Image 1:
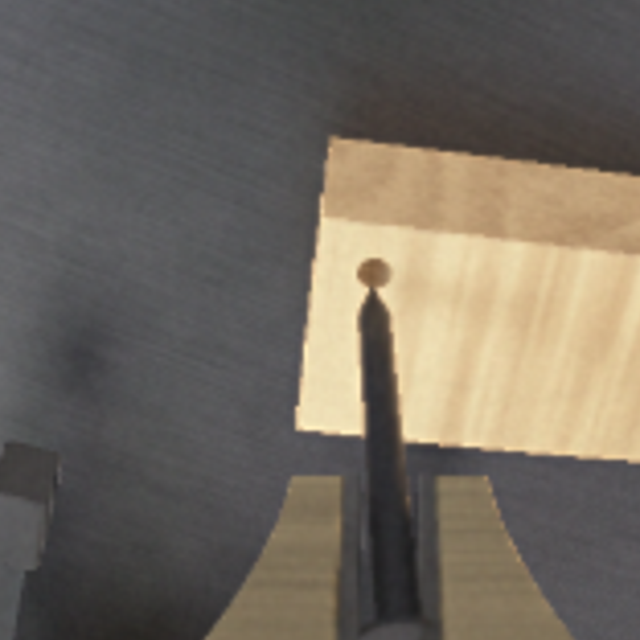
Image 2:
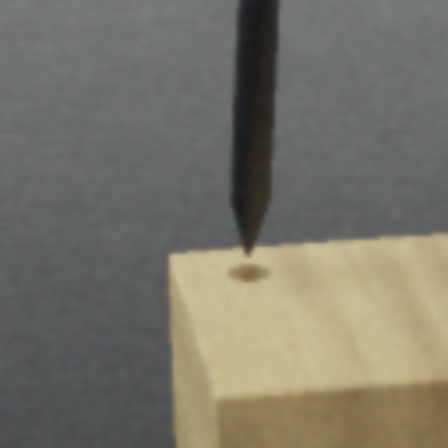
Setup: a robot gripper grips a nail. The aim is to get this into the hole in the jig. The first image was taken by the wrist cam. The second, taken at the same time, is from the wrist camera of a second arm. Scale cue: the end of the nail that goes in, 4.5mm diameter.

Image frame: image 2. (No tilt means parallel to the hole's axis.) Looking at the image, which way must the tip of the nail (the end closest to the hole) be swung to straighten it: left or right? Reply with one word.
right
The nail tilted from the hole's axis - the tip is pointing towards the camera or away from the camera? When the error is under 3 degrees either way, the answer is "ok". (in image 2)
ok
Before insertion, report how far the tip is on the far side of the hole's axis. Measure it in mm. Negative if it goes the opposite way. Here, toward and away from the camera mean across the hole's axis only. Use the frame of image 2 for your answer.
-0.9
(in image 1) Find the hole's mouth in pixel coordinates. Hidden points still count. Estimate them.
(374, 273)
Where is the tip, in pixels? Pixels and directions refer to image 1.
(371, 288)
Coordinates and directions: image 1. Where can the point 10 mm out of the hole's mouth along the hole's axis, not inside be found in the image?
(373, 315)
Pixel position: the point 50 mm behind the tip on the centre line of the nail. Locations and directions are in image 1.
(393, 559)
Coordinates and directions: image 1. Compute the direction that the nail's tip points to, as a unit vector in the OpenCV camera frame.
[-0.06, -0.49, 0.87]
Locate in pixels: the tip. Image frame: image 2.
(247, 256)
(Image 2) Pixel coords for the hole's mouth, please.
(249, 273)
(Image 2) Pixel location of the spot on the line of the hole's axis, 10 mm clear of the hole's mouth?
(247, 188)
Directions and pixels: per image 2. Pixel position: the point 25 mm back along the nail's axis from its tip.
(257, 37)
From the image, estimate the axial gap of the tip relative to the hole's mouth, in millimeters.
2.3 mm
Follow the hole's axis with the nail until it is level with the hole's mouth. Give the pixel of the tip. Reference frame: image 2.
(248, 276)
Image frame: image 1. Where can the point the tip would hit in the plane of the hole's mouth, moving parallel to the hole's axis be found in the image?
(372, 278)
